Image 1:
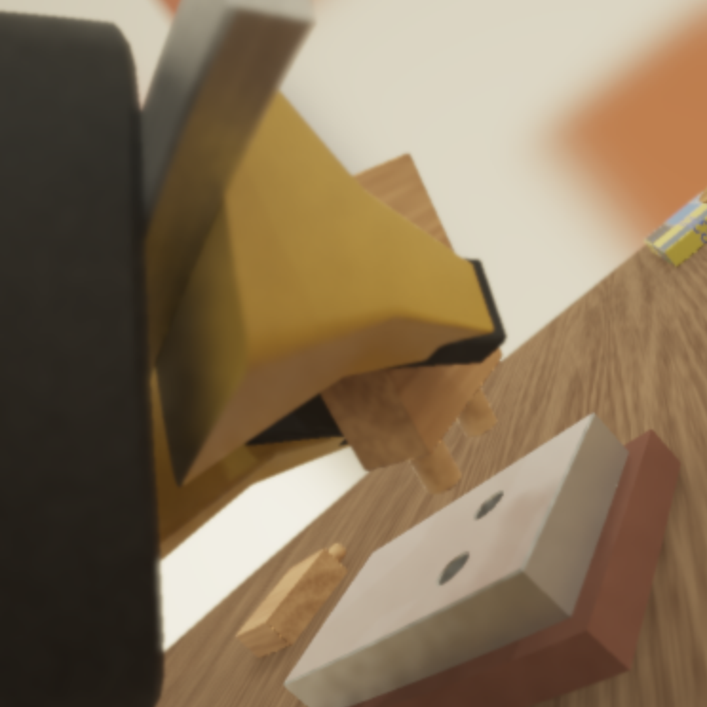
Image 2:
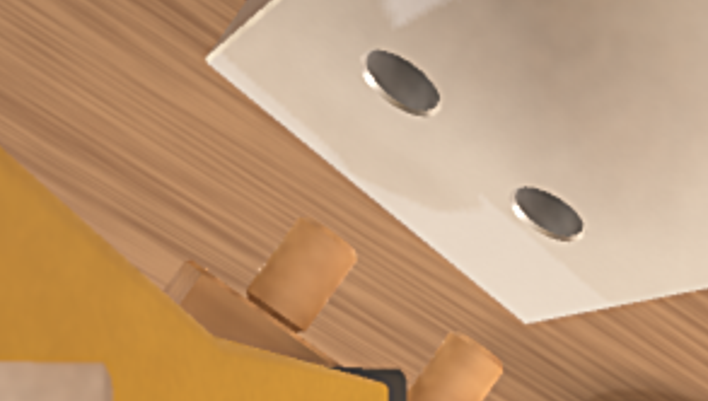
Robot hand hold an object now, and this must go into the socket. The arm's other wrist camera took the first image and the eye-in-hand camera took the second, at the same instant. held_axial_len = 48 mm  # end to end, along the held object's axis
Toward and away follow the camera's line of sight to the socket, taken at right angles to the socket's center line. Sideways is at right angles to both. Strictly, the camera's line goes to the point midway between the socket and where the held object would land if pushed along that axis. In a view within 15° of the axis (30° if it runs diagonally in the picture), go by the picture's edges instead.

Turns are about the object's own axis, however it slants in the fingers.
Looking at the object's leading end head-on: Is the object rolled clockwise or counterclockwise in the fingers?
Clockwise
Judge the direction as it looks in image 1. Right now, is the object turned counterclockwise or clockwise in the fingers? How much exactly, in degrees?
Counterclockwise, 15 degrees
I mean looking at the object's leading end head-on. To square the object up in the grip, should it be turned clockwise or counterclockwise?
Counterclockwise
